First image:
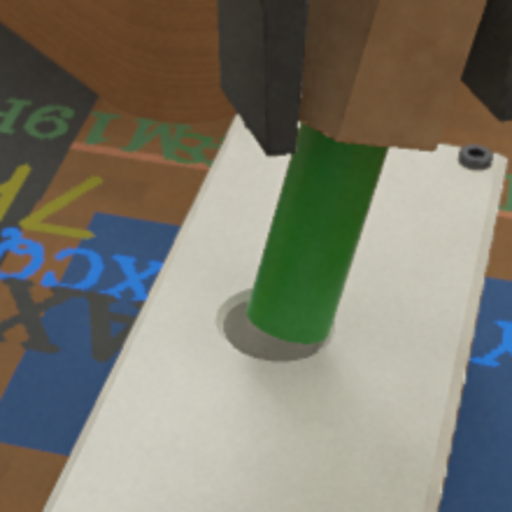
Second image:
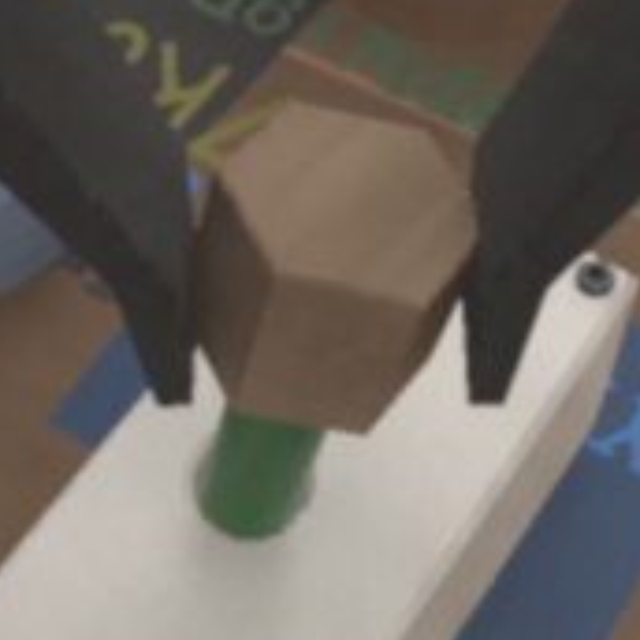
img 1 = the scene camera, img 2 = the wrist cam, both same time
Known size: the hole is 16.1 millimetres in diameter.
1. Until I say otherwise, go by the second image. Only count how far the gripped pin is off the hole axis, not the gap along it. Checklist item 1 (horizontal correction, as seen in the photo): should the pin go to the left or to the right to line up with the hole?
Right

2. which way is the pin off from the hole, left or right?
left

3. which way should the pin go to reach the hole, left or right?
right

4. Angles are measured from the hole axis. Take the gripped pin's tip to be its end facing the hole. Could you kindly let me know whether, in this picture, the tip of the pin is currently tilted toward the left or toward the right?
The tip is tilted toward the left.

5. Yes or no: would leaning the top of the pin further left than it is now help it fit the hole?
yes

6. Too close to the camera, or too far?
Too close.

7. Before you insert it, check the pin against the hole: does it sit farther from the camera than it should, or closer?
Closer

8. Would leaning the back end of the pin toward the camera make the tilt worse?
No
